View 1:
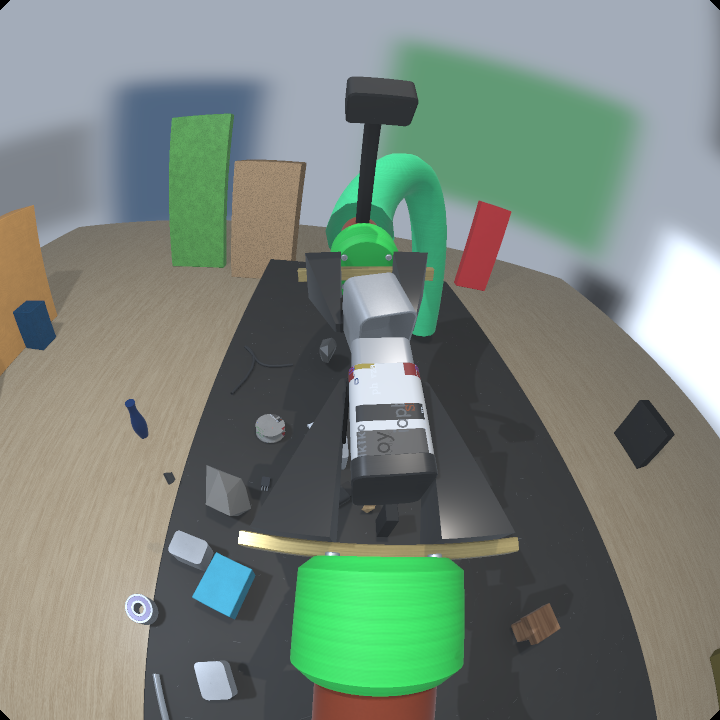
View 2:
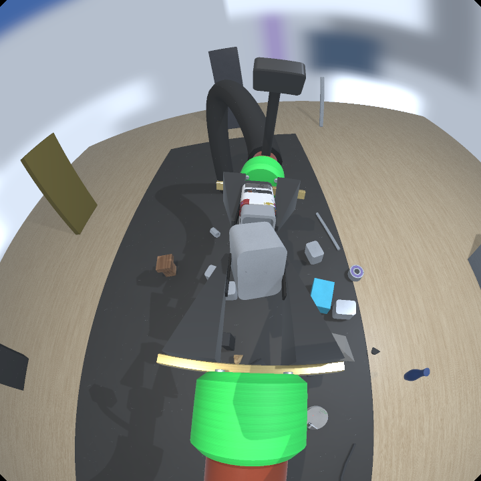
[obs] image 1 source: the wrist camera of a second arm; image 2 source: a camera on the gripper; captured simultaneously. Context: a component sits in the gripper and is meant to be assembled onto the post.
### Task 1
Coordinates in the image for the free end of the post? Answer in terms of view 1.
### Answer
(378, 365)
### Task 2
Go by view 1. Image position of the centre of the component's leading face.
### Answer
(385, 342)
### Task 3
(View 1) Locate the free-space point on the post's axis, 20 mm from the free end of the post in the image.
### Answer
(375, 336)
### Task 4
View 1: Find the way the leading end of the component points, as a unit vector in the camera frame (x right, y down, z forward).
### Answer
[0.28, 0.79, -0.55]
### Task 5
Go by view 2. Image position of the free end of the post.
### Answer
(256, 235)
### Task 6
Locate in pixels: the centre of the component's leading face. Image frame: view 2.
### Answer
(250, 247)
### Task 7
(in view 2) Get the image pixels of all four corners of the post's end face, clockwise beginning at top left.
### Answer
(240, 214), (276, 216), (270, 254), (238, 252)
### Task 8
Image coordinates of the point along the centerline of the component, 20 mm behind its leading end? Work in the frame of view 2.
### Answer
(257, 264)
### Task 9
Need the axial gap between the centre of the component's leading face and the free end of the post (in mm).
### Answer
16
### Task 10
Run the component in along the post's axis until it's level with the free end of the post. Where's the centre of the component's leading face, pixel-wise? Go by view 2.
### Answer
(250, 235)
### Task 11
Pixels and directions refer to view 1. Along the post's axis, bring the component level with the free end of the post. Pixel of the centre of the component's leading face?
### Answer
(388, 364)
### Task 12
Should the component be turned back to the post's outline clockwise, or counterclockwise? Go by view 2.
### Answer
clockwise
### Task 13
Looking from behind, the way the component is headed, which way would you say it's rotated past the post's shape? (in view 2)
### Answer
Counterclockwise.
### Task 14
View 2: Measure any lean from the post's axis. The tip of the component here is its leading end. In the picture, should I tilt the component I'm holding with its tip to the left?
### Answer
No
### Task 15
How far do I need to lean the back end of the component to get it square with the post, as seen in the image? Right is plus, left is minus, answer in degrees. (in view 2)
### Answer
-14°
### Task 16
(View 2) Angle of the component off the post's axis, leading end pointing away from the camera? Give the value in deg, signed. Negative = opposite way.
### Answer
4
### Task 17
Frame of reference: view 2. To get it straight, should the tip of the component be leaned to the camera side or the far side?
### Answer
Lean it 4° to the camera side.
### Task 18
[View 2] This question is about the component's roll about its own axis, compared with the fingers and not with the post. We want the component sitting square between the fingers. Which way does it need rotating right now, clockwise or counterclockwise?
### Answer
It needs rotating clockwise, by 3°.
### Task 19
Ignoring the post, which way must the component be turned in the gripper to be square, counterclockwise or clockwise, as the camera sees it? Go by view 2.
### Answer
It must be turned clockwise in the gripper.
